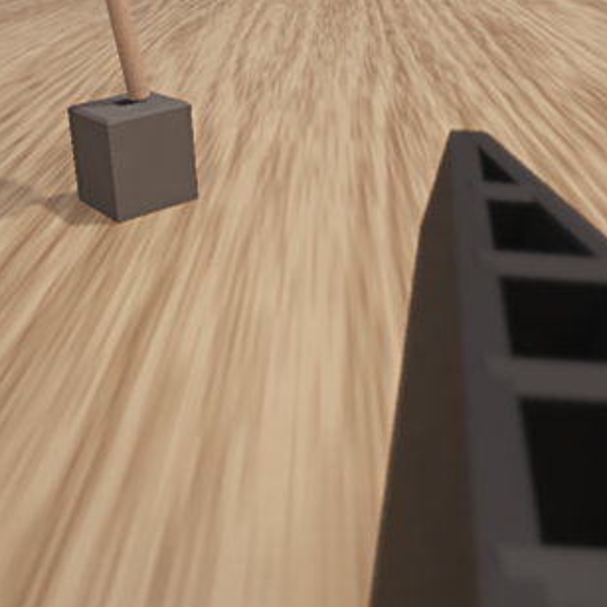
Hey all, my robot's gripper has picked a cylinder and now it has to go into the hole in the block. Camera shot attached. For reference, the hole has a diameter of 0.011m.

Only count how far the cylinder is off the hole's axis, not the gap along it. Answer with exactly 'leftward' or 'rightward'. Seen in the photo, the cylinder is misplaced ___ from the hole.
rightward
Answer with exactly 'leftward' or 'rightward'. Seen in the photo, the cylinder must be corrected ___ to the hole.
leftward
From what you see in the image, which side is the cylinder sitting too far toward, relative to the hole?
The right
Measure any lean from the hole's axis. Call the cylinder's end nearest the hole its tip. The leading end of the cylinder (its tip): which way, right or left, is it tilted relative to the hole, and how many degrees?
Right, 7°
